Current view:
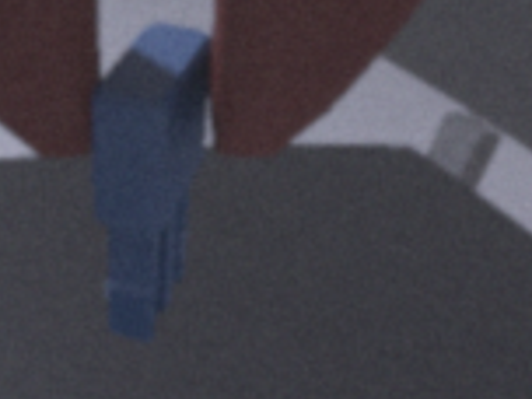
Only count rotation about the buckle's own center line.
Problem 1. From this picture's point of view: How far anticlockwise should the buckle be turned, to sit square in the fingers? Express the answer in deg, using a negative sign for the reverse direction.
19.2
